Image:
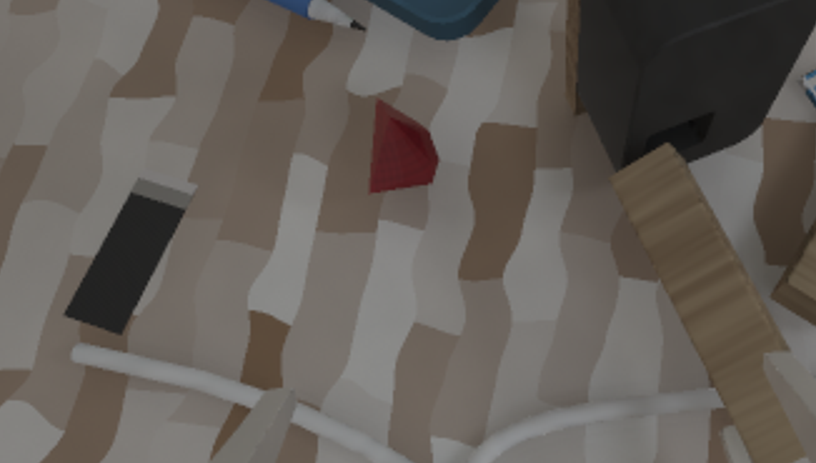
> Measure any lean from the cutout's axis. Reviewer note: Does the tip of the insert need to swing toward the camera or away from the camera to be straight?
The tip needs to swing 2.7° toward the camera.

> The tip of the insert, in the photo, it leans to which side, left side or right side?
left

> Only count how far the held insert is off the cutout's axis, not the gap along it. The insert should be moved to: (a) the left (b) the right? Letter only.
b

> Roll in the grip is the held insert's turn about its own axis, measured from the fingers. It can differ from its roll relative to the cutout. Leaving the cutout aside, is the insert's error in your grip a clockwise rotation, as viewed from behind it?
No

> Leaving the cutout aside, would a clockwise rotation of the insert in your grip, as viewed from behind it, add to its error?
No

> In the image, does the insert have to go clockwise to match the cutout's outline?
Yes.

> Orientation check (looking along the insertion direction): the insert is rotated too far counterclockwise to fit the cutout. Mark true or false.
True
